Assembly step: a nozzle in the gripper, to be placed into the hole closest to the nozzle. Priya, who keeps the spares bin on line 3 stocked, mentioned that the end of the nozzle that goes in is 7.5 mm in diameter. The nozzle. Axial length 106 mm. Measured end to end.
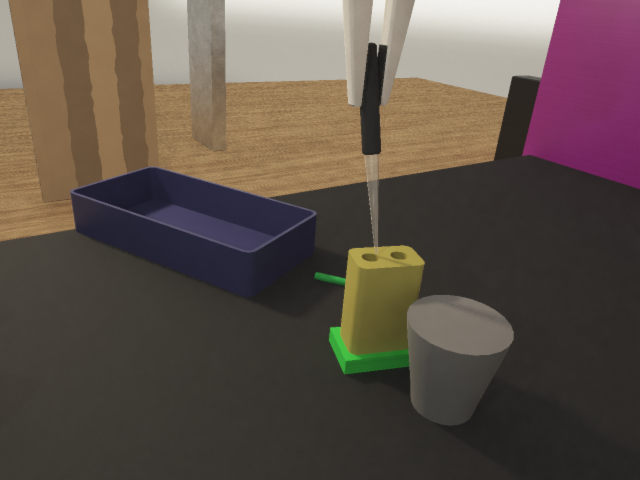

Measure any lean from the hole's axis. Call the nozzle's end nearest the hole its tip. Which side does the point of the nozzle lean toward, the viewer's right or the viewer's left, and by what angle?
The viewer's right, 10°
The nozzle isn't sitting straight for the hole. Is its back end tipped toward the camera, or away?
Away
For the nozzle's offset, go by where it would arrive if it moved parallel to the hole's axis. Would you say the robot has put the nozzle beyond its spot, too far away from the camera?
Yes
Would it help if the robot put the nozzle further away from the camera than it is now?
No
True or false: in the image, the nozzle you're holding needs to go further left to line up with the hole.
True
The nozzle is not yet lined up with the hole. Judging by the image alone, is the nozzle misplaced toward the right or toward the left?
Toward the right
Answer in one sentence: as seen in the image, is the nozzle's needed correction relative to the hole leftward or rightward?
Its needed correction is leftward.
